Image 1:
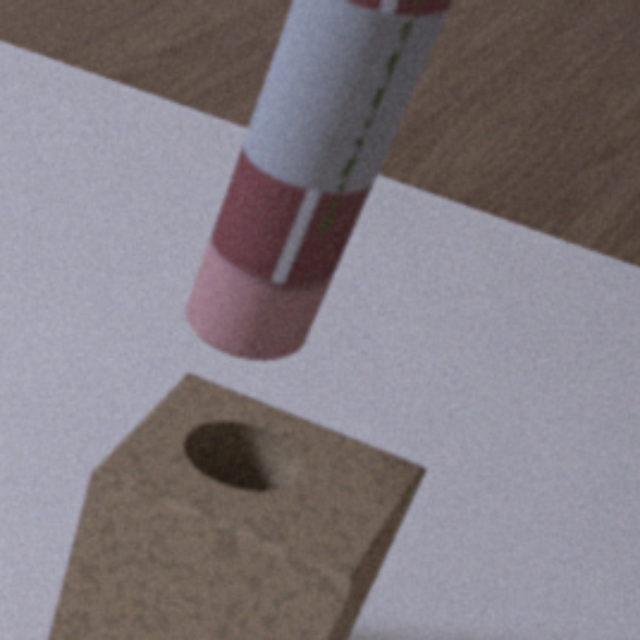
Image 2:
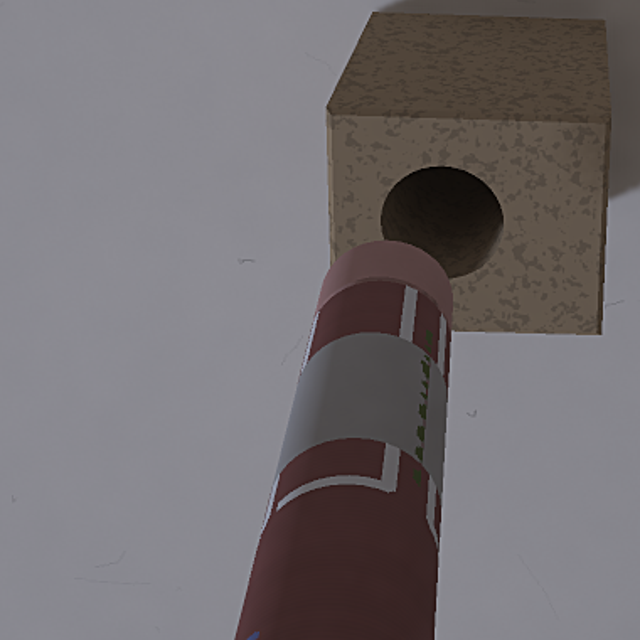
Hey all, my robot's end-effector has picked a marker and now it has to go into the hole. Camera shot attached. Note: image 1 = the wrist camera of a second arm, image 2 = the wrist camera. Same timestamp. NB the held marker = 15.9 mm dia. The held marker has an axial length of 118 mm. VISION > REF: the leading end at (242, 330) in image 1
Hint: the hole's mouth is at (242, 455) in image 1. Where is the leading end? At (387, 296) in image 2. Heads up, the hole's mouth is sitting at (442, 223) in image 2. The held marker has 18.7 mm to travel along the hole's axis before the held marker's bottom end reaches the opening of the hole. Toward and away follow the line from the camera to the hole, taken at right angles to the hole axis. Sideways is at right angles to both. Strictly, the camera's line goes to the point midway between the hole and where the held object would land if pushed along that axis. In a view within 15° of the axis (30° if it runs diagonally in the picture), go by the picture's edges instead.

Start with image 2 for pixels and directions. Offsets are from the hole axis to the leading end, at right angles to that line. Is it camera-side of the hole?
No.

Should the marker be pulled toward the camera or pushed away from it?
pulled

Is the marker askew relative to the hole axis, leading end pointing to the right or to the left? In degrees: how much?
3° left
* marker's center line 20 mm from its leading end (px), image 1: (297, 189)
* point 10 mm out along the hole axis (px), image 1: (263, 395)
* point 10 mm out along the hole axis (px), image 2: (435, 255)
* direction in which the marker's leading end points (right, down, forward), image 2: [-0.07, -0.35, 0.93]
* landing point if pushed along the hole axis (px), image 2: (404, 232)
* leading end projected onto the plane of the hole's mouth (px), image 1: (204, 446)
